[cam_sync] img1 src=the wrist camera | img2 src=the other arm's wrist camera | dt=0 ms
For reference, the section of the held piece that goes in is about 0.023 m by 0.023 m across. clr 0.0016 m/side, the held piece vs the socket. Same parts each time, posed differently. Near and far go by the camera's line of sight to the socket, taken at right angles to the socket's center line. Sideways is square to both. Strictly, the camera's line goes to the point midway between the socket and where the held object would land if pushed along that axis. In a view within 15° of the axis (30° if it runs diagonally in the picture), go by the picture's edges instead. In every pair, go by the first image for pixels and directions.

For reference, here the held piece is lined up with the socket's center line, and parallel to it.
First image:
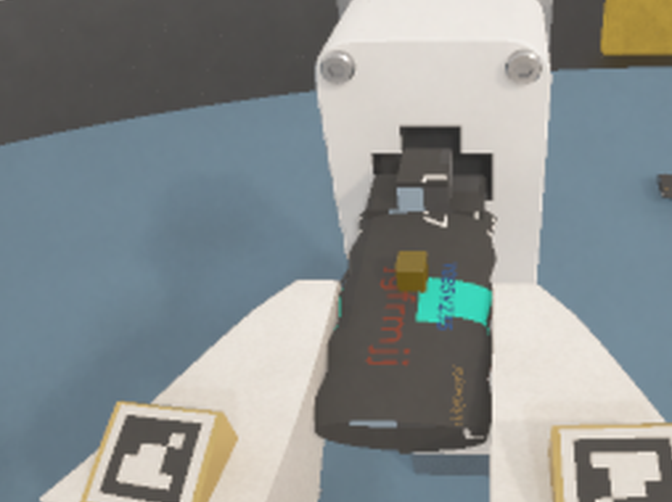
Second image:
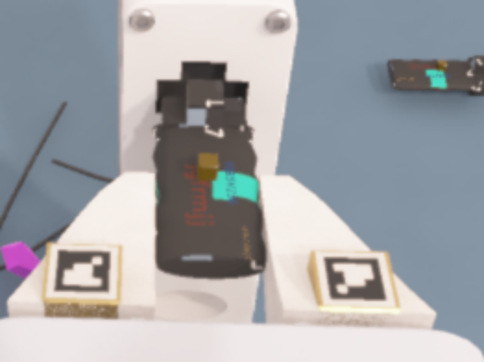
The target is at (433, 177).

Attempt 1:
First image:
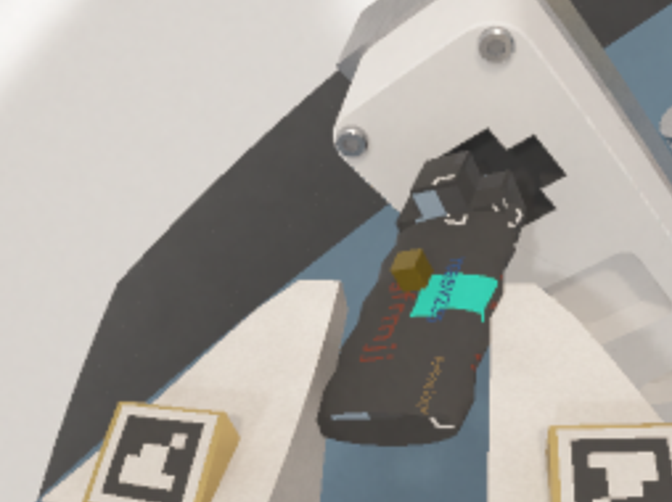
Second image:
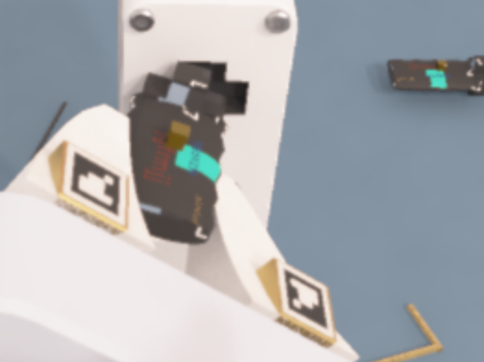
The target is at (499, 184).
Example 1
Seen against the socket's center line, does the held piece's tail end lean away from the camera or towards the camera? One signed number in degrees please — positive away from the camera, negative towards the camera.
-2

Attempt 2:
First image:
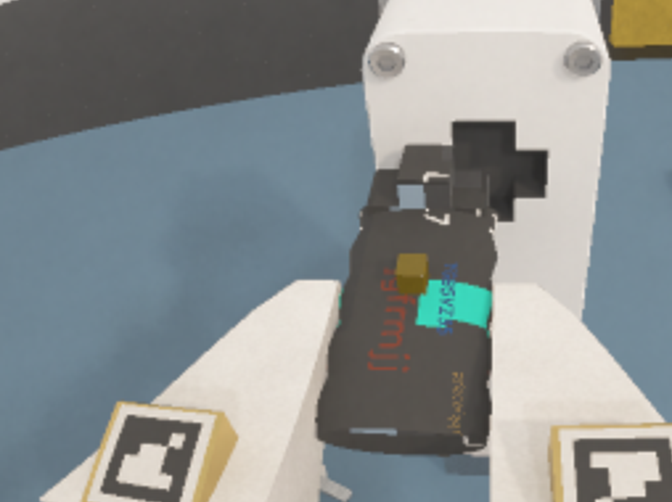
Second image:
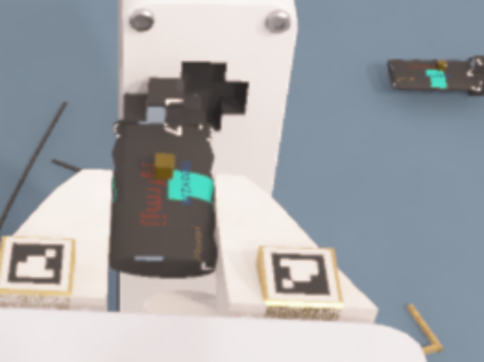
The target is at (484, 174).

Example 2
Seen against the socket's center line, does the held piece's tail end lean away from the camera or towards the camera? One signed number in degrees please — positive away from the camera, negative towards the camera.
3

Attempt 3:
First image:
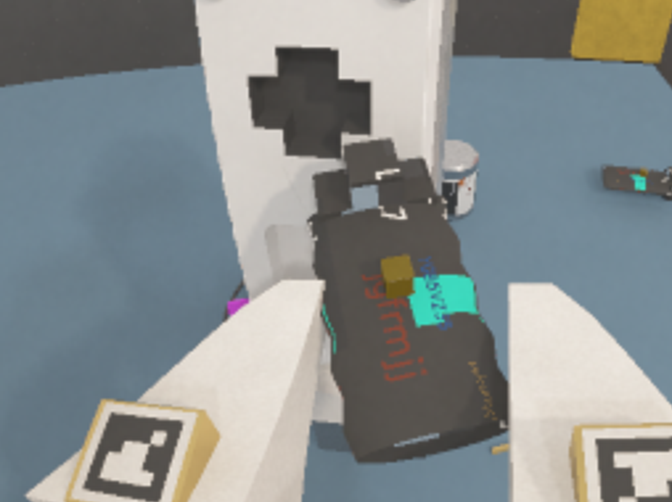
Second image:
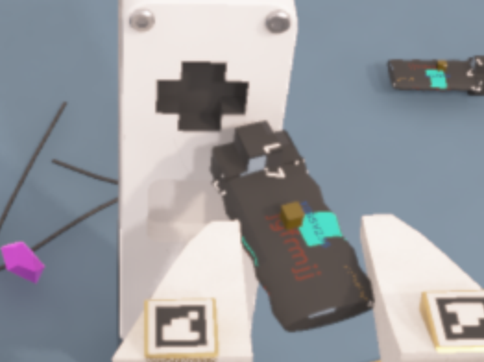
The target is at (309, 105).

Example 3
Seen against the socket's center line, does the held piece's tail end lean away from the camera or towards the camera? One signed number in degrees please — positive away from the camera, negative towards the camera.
0

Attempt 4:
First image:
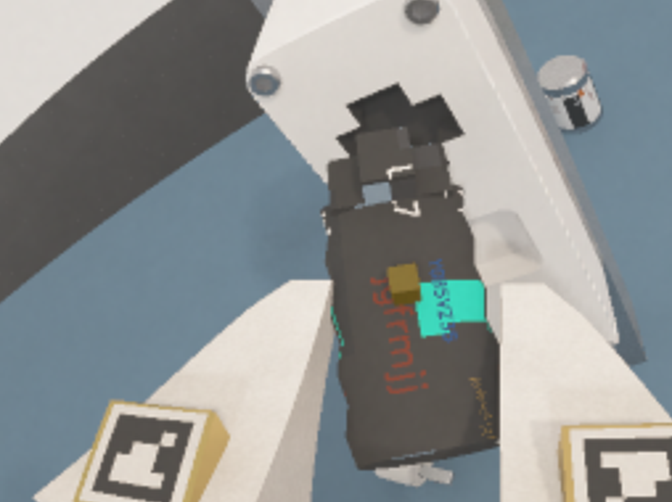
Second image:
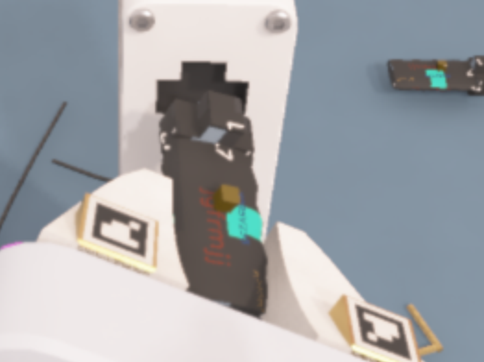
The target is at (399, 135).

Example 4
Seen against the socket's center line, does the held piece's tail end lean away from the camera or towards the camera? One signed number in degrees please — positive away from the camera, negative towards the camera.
9
